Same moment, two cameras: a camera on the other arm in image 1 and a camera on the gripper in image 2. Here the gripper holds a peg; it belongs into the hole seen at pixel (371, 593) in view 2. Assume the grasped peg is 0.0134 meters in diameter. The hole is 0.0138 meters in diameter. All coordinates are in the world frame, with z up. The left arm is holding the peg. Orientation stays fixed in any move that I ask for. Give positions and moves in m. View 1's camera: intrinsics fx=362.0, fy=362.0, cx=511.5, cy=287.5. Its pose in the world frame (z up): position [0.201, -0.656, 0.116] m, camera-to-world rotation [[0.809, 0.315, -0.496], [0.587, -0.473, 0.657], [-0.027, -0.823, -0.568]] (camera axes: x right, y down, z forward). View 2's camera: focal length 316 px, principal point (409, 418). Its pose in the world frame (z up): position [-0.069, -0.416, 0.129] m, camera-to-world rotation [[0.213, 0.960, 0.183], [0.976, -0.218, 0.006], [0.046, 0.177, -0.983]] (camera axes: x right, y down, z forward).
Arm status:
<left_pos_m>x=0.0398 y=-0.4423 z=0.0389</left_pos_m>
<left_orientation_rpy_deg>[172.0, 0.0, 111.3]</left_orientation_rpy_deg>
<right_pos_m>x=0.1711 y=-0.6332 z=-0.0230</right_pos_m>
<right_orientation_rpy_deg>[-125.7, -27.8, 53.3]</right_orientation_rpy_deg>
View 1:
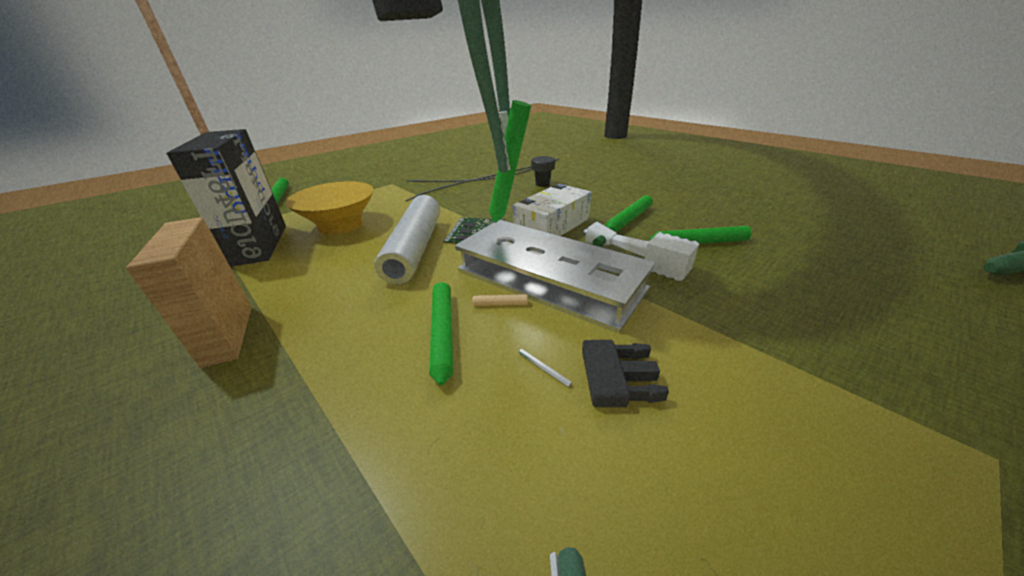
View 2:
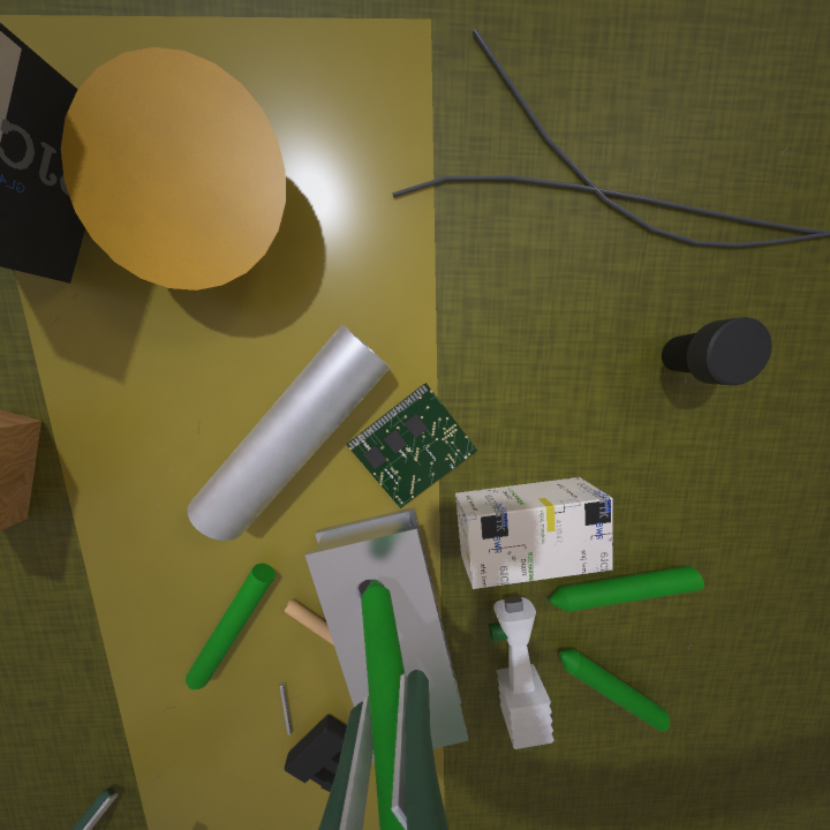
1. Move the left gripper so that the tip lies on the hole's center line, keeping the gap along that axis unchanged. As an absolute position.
x=0.0535 y=-0.4479 z=0.0389
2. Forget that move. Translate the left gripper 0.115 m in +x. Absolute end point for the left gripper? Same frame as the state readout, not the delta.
x=0.1548 y=-0.4423 z=0.0389
